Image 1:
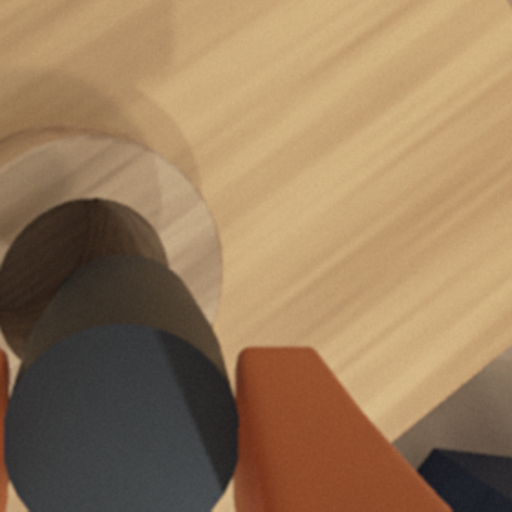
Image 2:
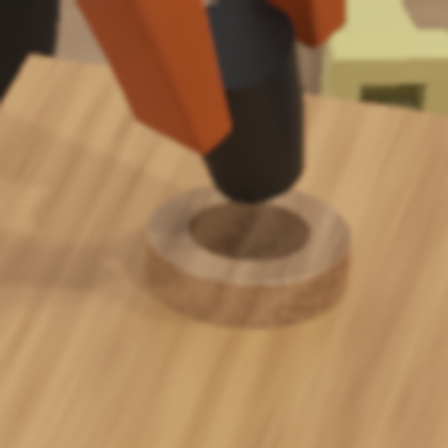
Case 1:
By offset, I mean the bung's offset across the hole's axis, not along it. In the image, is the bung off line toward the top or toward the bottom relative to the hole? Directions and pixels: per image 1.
Toward the bottom
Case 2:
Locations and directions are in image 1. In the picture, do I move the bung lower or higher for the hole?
Move it higher in the picture.
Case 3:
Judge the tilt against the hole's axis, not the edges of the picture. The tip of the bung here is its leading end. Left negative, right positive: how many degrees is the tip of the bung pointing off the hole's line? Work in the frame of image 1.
21°
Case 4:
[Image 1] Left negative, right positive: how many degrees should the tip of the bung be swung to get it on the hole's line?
-21°
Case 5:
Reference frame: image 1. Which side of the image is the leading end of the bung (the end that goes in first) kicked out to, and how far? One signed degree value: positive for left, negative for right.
-21°
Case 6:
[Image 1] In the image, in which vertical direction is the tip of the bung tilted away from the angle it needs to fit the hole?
Up
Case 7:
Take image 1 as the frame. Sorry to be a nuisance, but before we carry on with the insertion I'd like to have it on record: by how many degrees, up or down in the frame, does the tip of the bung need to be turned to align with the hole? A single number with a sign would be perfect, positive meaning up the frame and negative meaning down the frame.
-2°
